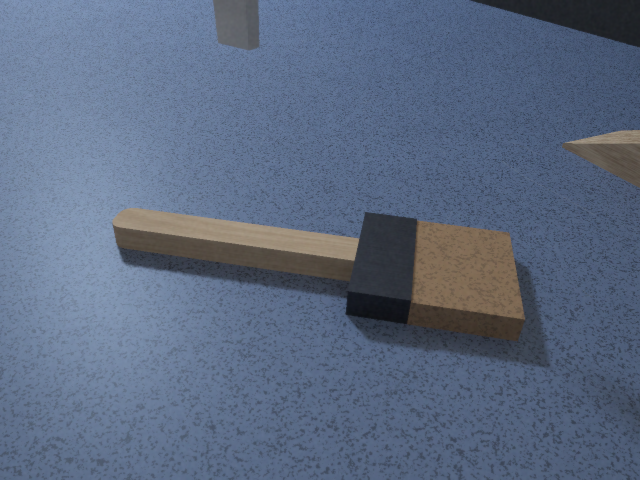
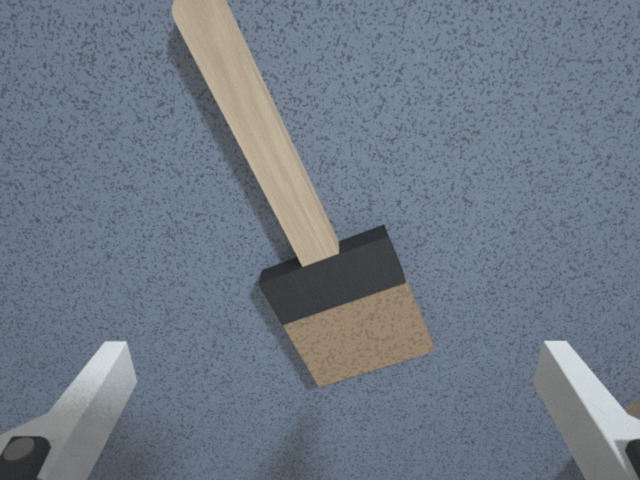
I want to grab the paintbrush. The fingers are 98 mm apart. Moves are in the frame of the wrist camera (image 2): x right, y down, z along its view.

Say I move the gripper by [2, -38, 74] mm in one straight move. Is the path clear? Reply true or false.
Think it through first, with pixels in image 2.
Path of the gripper's tip: [332, 362] to [331, 219]
Height above the table: 108 mm to 26 mm
Nothing is in the way.
Answer: true
